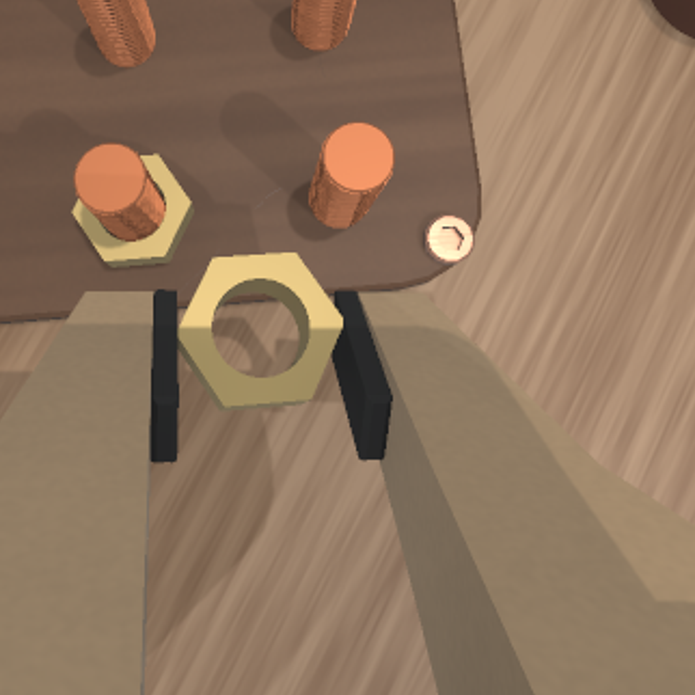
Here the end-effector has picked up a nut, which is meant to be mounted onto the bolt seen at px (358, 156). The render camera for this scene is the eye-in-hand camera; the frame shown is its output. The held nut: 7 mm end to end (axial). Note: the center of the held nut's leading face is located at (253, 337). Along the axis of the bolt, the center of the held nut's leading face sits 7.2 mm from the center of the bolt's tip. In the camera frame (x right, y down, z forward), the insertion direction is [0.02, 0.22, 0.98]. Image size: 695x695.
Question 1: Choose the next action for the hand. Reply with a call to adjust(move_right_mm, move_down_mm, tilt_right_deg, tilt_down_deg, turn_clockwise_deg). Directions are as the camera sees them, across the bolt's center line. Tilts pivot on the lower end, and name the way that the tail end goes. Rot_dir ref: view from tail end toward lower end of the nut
adjust(11.1, -19.1, -6, 5, 0)
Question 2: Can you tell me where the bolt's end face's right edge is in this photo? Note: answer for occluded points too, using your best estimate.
(395, 156)
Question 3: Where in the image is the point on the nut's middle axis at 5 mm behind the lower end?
(259, 330)
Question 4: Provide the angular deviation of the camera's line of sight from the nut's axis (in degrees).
9
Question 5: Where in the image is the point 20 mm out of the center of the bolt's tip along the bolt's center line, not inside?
(384, 101)
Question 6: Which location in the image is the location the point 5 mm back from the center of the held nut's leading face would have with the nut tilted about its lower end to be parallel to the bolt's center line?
(253, 335)
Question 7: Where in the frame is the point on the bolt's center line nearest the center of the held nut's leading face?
(366, 139)
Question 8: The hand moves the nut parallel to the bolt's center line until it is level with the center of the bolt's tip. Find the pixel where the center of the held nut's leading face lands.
(253, 340)
